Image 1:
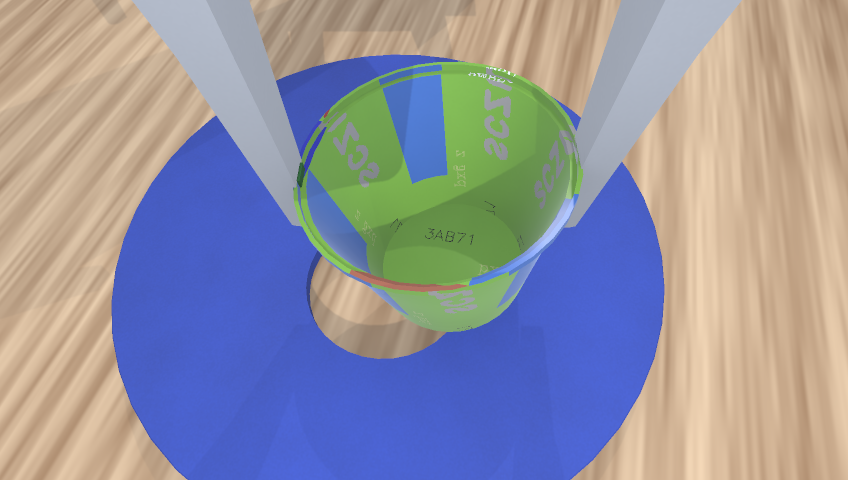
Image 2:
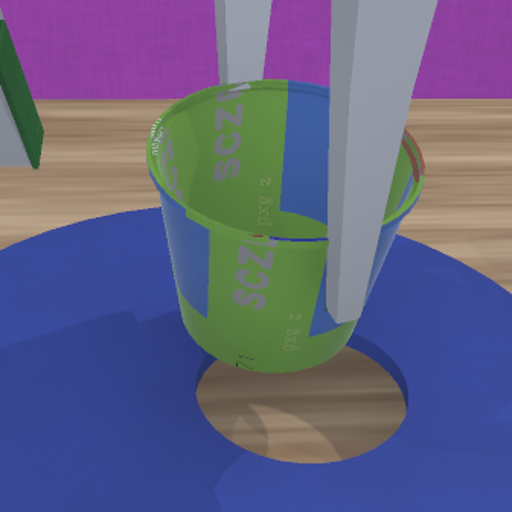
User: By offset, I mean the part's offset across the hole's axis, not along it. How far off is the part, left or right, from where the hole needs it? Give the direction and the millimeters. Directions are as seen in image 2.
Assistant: 10.3 mm left
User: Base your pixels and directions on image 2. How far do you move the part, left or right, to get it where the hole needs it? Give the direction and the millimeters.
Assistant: 10.3 mm right
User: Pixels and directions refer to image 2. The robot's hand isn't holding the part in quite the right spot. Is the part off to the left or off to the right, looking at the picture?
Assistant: It's off to the left.
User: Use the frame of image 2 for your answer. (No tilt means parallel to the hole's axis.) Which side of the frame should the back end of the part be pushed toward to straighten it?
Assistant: Left
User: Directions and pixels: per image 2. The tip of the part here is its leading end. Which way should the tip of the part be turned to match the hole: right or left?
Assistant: Right
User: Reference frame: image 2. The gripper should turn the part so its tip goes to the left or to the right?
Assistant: So the tip goes to the right.
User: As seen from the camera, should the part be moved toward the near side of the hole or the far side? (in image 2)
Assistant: near
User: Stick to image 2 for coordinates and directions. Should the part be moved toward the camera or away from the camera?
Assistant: toward the camera
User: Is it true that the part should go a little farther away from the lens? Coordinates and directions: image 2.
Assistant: No
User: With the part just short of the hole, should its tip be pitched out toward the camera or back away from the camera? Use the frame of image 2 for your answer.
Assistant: Out toward the camera
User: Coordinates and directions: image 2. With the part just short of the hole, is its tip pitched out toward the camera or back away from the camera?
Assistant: Back away from the camera
